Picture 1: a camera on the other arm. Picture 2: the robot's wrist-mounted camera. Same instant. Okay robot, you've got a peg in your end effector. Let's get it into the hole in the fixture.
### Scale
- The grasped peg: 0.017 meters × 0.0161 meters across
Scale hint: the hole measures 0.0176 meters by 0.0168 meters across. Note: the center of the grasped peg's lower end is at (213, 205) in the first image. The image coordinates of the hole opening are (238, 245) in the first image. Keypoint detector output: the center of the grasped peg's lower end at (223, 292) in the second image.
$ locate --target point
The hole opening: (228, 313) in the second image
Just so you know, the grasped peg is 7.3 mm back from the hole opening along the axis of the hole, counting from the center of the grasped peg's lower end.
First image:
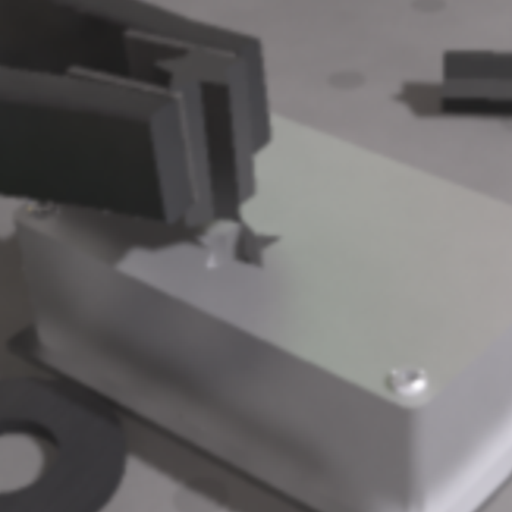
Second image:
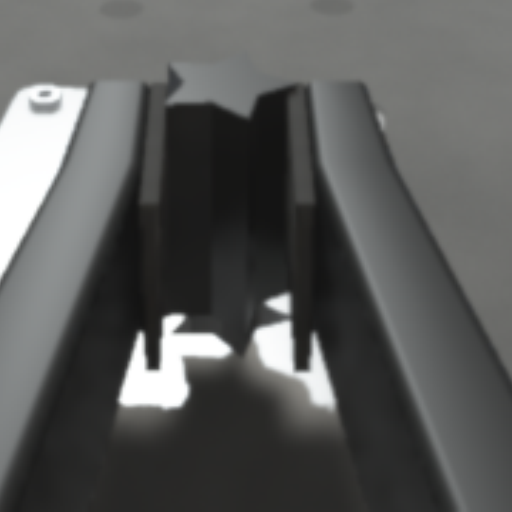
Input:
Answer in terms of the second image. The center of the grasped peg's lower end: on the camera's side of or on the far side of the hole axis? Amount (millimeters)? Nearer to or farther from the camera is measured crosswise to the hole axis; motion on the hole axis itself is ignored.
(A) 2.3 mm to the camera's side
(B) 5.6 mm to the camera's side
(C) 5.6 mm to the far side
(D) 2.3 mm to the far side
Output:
B

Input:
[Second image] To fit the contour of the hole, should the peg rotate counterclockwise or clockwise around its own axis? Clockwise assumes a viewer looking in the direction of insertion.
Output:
clockwise

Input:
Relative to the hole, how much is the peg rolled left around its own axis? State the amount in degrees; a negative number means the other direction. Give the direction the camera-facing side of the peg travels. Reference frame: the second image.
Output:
-7
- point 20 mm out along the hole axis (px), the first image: (230, 157)
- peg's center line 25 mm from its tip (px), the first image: (201, 90)
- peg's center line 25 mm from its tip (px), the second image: (224, 117)
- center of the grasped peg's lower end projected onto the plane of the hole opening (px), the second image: (223, 340)
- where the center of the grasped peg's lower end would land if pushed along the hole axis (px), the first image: (216, 235)

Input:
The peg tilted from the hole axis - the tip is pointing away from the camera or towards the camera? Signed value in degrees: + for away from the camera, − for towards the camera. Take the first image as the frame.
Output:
0
